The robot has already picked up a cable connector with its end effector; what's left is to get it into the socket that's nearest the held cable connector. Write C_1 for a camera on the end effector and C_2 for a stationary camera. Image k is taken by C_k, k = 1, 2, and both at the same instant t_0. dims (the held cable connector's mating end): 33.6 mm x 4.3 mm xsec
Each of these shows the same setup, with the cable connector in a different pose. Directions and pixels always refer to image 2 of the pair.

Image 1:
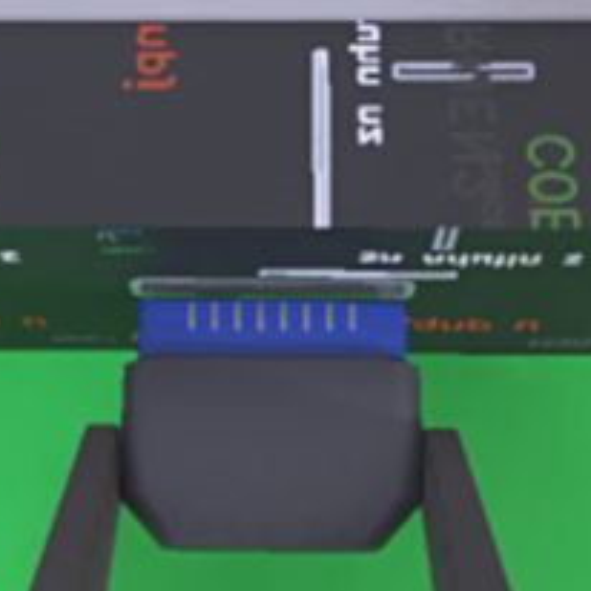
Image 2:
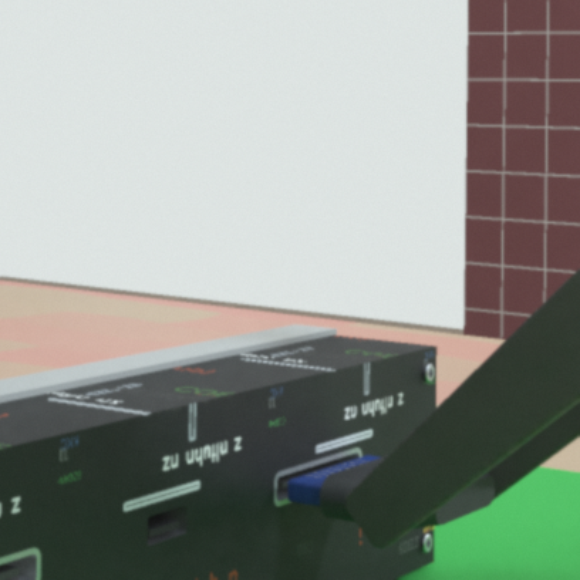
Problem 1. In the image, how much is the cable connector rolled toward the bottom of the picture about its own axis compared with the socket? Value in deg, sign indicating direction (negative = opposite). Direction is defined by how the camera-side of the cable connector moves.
0
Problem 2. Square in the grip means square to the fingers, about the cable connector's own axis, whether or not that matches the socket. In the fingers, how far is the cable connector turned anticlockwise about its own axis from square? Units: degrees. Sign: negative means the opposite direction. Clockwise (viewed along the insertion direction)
0
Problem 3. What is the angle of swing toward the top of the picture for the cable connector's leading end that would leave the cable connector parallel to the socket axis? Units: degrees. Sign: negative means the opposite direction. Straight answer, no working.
0
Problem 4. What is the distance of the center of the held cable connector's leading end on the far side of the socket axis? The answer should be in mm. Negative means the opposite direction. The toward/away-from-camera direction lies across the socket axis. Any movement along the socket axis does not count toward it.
0
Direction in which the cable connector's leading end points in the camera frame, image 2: [-0.79, -0.01, 0.61]

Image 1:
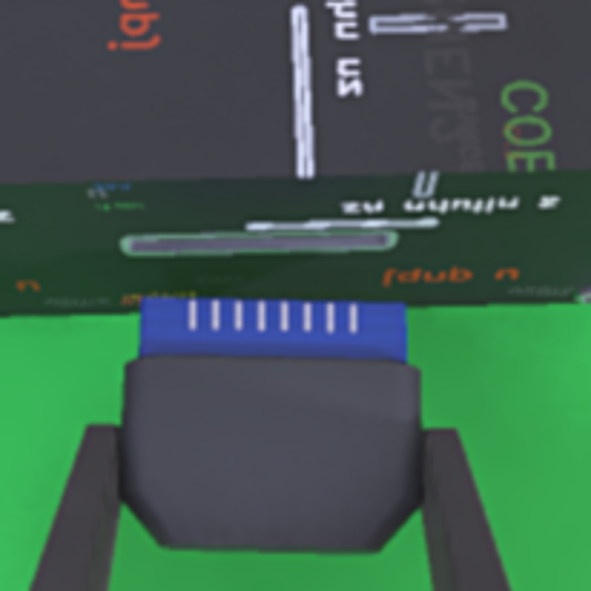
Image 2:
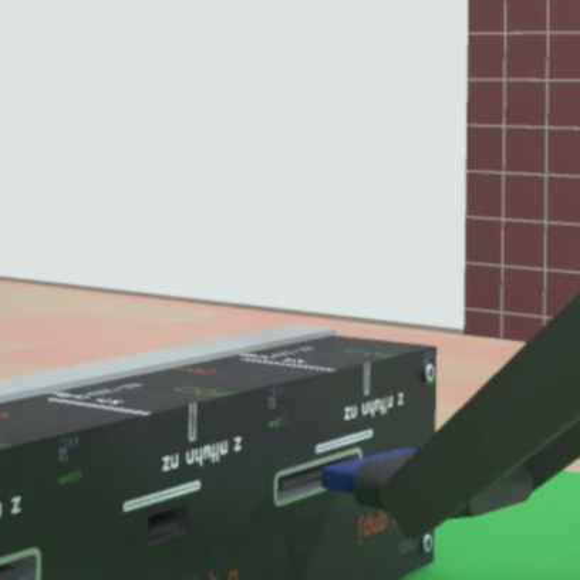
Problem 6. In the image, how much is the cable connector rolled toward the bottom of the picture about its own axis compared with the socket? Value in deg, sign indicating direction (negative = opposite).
-1
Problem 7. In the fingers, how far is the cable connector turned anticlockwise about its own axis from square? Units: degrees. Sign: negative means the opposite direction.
-1
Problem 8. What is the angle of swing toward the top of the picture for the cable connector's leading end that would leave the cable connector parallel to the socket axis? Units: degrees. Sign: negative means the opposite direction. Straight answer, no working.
-2
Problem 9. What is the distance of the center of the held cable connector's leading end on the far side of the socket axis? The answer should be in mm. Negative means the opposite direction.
1
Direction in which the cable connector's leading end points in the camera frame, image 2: [-0.77, -0.02, 0.64]

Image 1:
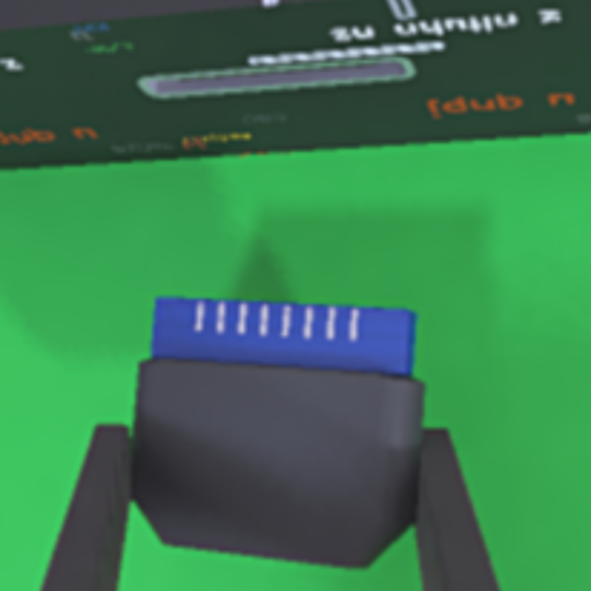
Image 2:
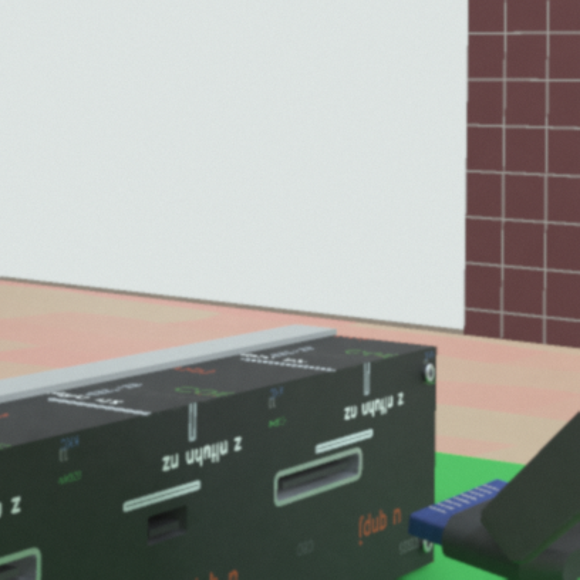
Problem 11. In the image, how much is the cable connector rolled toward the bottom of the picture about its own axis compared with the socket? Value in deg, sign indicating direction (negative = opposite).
4
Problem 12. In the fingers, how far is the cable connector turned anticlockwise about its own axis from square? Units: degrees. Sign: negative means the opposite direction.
20
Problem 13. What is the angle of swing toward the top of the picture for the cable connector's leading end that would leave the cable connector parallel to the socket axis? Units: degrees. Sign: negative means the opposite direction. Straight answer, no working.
-8
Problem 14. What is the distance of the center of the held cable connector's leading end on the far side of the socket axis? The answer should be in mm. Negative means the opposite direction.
2
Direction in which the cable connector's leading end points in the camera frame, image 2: [-0.73, -0.14, 0.67]

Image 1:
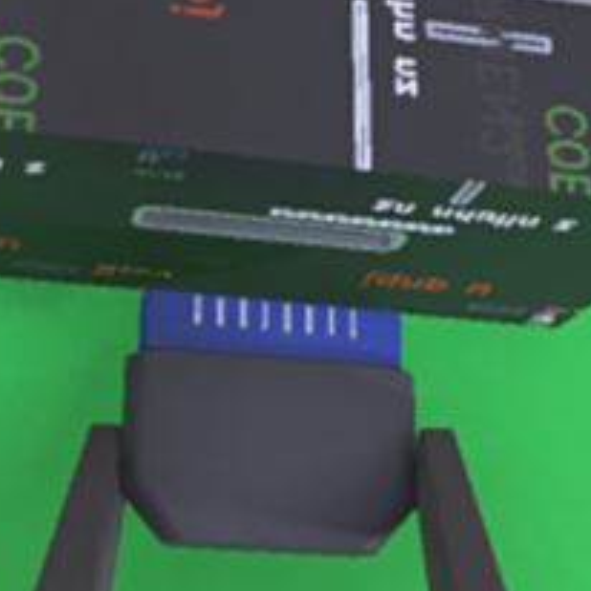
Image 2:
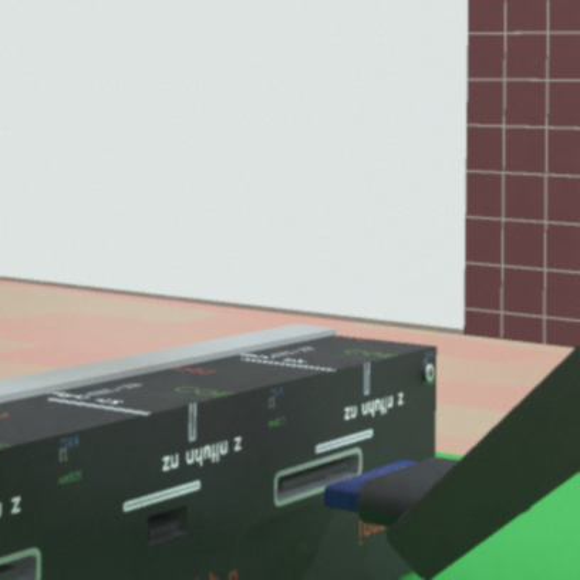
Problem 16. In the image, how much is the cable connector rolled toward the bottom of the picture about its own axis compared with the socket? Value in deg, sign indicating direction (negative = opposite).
0
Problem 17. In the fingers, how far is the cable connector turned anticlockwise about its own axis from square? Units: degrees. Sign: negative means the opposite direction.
-15
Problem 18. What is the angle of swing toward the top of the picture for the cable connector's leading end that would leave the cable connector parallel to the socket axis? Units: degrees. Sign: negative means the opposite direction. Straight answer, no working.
0
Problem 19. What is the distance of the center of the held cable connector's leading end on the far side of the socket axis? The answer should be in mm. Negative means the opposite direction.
0
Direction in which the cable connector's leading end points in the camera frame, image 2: [-0.79, 0.00, 0.61]

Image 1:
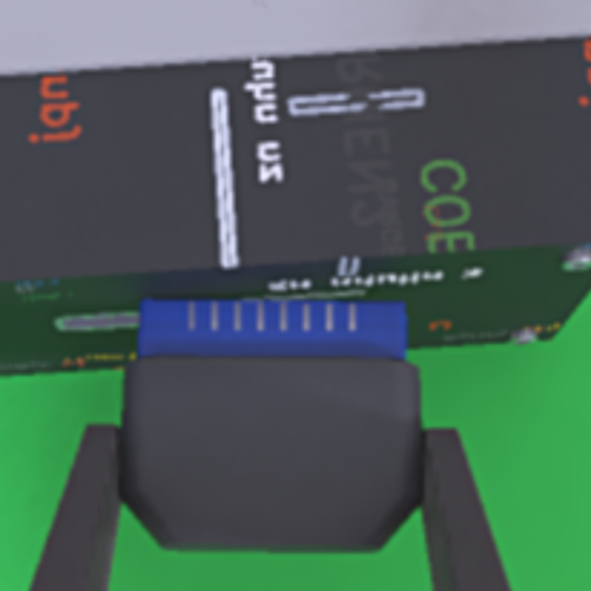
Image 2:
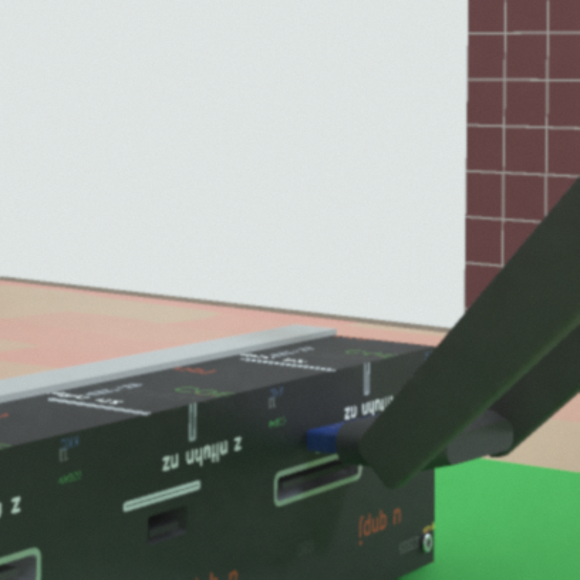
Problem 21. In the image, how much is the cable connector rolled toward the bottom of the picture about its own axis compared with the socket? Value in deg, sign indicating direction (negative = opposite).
0
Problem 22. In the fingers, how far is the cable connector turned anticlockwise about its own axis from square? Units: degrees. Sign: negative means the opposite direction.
0
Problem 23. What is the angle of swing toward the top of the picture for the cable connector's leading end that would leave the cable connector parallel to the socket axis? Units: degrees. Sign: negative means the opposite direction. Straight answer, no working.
2
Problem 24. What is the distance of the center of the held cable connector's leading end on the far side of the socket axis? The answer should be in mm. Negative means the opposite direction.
9
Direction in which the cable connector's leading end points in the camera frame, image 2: [-0.74, 0.05, 0.67]
